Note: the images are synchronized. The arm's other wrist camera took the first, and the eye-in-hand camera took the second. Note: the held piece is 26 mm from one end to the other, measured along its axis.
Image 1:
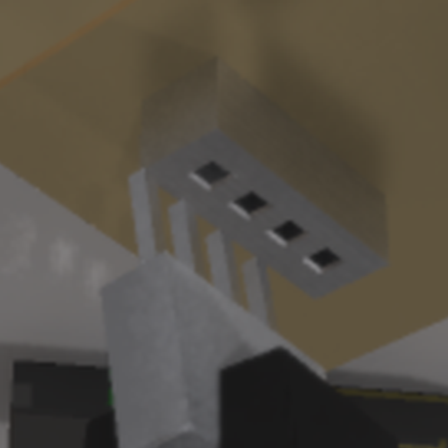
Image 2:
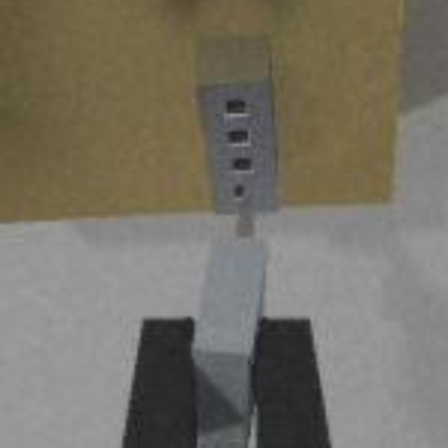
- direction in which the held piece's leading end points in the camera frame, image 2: [0.13, -0.82, 0.55]
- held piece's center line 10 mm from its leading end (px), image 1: (216, 321)

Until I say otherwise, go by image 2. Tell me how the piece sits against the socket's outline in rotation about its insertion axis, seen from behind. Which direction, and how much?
Clockwise, 5 degrees

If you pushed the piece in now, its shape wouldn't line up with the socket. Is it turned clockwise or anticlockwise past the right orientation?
It's turned clockwise past it.
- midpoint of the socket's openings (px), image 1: (269, 220)
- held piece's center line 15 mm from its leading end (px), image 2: (234, 325)
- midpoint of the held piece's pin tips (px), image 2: (249, 227)

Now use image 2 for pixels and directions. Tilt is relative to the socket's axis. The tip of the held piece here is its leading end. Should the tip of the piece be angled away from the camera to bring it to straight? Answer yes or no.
no

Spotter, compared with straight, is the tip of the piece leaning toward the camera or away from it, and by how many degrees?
Away from the camera, 3°
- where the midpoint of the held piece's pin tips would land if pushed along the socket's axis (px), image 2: (249, 196)
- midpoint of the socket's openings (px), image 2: (239, 152)
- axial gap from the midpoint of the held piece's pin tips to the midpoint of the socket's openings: 5.0 mm

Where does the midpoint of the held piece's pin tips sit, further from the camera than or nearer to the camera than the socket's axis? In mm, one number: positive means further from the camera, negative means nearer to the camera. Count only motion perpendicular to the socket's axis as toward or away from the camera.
8.3

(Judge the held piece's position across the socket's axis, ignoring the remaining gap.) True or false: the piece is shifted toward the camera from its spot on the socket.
False
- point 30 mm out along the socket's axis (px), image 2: (241, 368)
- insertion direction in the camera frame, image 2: [0.00, -0.86, 0.51]

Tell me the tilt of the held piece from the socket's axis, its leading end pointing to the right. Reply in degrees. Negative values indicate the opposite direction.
7
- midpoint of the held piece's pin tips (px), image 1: (200, 222)
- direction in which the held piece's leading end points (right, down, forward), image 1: [-0.14, -0.84, 0.52]
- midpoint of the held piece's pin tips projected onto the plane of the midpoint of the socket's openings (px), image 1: (200, 174)

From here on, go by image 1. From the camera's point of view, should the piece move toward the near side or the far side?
Toward the far side.
